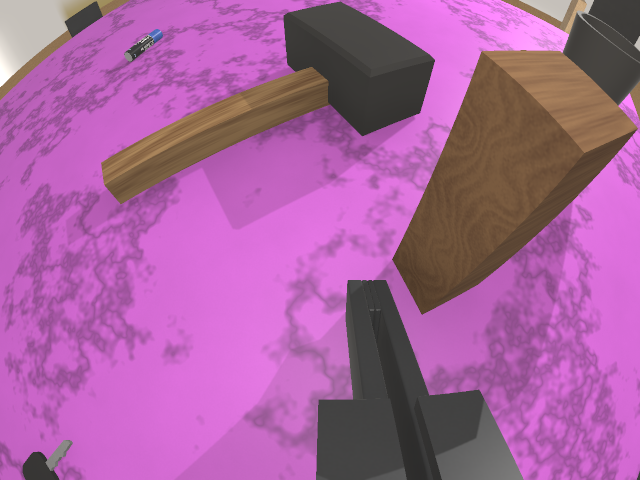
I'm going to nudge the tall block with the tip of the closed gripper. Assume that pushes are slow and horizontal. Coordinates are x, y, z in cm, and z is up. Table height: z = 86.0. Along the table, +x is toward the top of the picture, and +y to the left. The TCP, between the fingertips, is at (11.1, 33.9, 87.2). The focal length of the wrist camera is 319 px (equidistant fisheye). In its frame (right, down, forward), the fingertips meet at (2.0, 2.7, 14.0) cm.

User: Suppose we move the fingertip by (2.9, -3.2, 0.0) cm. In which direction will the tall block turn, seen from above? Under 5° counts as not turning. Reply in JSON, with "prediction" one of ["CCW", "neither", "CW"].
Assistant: {"prediction": "CW"}

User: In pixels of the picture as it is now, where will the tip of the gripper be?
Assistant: (424, 242)

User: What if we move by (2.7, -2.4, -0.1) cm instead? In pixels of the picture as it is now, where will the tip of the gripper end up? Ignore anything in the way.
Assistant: (411, 246)

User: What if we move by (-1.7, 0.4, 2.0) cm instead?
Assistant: (364, 330)

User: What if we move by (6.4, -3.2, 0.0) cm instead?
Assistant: (415, 185)
